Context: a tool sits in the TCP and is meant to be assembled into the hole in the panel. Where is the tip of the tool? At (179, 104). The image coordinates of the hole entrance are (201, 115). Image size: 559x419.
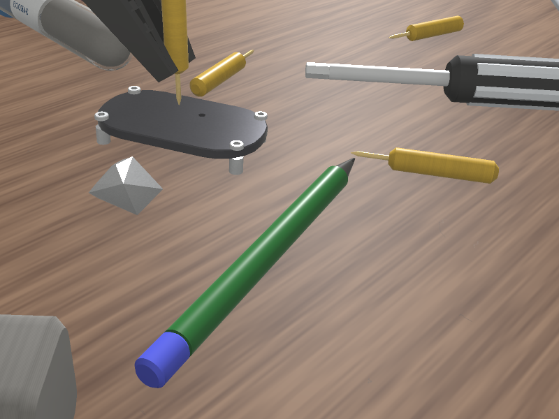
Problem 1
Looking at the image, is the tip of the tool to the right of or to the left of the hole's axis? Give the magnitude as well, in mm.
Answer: 8.4 mm left
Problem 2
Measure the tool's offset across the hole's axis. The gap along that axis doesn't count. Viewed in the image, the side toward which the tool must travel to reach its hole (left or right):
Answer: Right
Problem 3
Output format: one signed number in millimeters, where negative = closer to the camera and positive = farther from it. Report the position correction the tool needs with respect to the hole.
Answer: -4.1
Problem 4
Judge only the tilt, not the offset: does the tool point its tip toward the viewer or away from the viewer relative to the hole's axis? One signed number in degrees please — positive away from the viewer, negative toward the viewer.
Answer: 4
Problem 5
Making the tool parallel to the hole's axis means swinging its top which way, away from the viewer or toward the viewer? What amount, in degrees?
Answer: 4 degrees away
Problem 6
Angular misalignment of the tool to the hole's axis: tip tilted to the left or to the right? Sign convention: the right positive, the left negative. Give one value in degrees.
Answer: 1
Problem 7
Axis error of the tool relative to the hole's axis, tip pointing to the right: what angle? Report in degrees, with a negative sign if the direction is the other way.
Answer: 1
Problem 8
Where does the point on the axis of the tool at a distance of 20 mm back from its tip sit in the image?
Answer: (176, 56)
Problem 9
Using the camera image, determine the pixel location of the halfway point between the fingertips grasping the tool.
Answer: (177, 70)
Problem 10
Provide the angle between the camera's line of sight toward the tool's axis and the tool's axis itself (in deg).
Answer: 60
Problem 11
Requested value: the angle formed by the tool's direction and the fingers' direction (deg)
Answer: 37
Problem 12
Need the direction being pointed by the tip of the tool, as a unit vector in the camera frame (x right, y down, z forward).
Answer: [-0.04, 0.78, 0.62]
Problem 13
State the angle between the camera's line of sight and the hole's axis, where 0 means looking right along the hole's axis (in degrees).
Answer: 63
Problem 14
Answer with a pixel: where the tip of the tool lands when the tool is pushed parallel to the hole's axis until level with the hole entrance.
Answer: (179, 110)
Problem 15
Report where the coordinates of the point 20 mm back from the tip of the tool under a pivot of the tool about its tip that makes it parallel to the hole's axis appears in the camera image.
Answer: (178, 54)
